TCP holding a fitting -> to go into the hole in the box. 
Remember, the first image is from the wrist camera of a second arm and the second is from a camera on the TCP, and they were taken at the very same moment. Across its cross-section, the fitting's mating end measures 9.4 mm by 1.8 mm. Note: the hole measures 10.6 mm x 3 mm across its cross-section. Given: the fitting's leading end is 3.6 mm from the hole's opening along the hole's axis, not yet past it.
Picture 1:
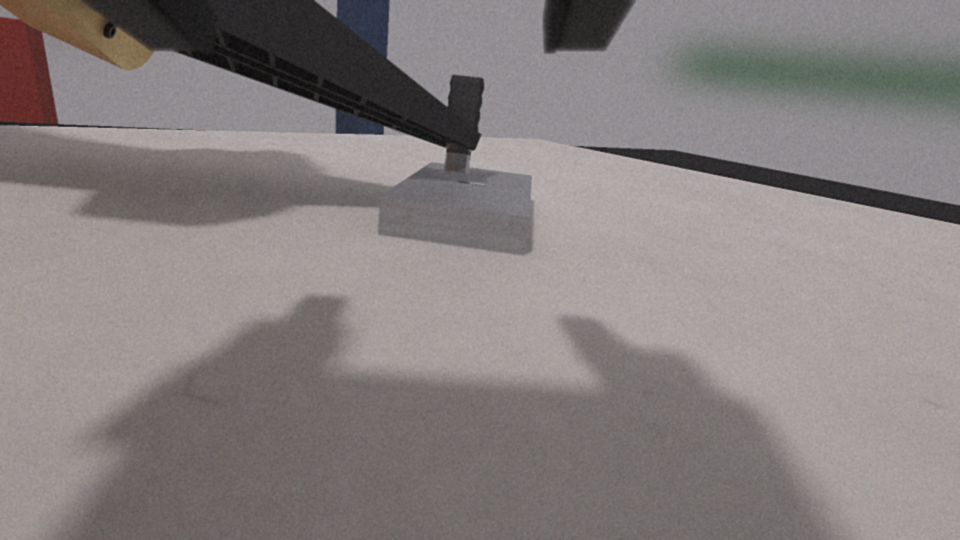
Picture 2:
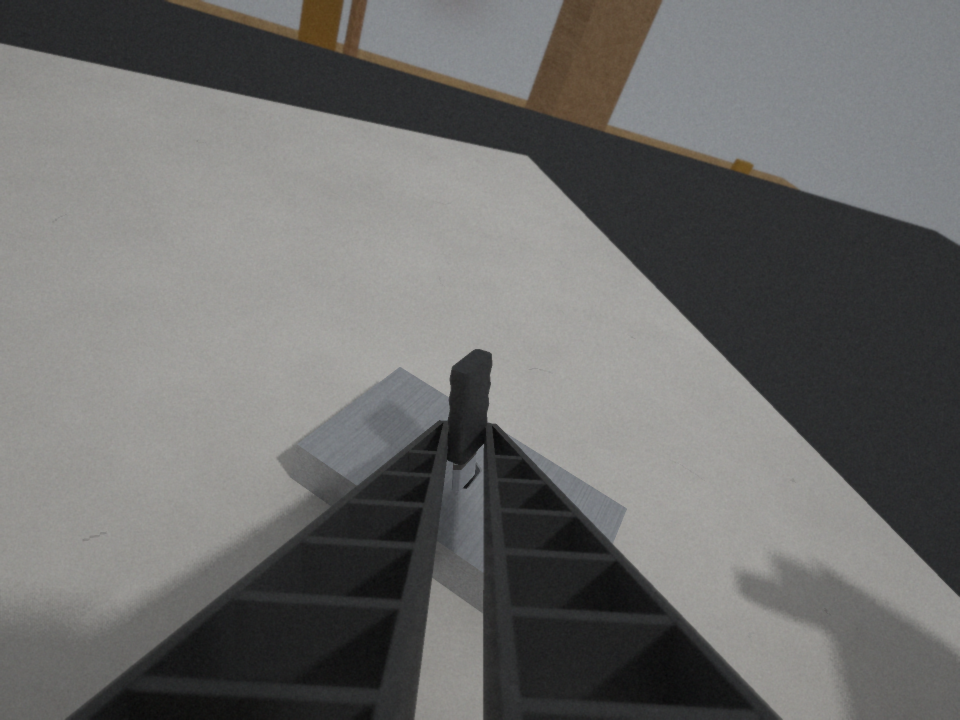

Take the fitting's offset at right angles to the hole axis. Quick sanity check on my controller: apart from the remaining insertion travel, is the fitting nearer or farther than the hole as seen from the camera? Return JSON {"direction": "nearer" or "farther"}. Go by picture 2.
{"direction": "nearer"}

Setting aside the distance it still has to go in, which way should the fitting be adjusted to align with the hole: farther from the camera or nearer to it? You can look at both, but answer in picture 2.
Farther

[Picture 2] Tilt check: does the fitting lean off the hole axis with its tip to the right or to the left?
right

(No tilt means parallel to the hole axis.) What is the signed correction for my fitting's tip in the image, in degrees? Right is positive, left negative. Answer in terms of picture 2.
-16°

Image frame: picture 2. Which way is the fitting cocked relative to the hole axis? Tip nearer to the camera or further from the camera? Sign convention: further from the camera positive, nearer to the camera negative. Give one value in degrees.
-3

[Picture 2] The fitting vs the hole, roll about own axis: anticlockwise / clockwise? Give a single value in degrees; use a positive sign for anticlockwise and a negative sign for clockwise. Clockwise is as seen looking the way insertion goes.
-3
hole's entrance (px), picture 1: (471, 183)
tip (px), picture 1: (455, 171)
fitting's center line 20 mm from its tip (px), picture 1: (462, 116)
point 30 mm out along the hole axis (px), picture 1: (480, 98)
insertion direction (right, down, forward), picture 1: [-0.11, 0.93, 0.35]
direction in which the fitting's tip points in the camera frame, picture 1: [-0.14, 0.99, 0.06]
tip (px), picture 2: (464, 481)
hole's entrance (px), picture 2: (469, 475)
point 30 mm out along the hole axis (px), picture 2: (509, 390)
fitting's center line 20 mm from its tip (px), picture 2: (468, 413)
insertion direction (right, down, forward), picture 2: [-0.32, 0.76, 0.56]
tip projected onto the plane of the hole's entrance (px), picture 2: (460, 490)
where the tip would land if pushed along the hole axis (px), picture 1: (454, 181)
